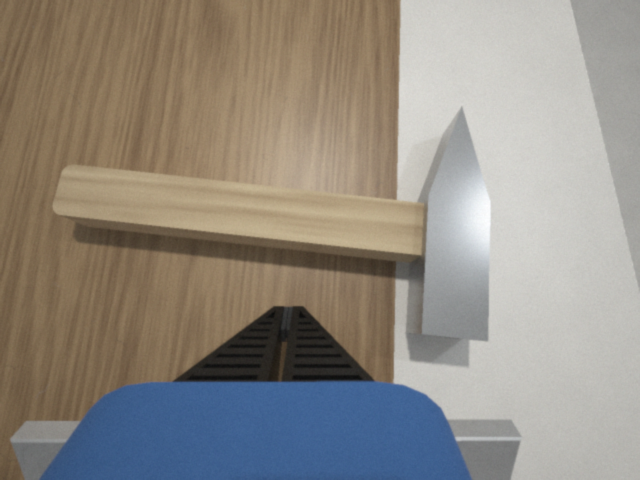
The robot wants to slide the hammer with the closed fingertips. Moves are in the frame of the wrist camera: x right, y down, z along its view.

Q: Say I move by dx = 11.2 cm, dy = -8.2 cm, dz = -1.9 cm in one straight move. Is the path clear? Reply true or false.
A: true
